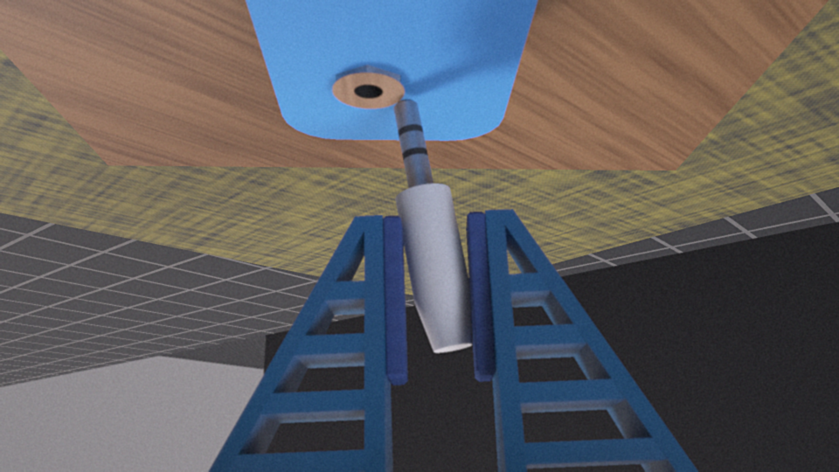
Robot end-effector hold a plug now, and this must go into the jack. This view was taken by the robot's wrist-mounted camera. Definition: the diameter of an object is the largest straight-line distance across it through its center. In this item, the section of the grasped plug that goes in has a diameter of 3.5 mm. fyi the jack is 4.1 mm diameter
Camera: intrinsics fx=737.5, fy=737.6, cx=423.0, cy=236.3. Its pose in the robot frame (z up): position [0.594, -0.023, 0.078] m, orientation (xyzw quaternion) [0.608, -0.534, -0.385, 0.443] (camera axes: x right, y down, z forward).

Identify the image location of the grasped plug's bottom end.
(404, 103)

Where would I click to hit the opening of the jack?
(368, 91)

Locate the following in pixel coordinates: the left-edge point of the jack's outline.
(353, 91)

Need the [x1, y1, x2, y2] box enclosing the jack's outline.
[353, 84, 383, 98]

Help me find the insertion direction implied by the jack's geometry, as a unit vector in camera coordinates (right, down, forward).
[0.00, -0.95, 0.31]

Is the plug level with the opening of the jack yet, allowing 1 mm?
Yes

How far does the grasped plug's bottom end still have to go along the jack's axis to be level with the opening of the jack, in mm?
0 mm

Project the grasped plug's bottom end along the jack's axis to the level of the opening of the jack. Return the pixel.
(404, 100)

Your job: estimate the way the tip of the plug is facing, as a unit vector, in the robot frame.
[0.01, 0.18, -0.98]

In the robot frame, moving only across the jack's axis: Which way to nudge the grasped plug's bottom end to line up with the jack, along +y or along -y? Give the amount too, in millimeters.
5 mm +y

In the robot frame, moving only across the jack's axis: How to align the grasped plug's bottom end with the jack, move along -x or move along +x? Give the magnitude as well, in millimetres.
2 mm +x

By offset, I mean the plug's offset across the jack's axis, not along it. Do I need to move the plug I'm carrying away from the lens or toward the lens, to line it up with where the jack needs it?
I need to move it toward the lens.

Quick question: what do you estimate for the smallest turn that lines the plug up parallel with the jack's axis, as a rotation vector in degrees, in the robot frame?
[-10, 0, 0]

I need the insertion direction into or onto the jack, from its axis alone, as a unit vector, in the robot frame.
[0.00, 0.00, -1.00]
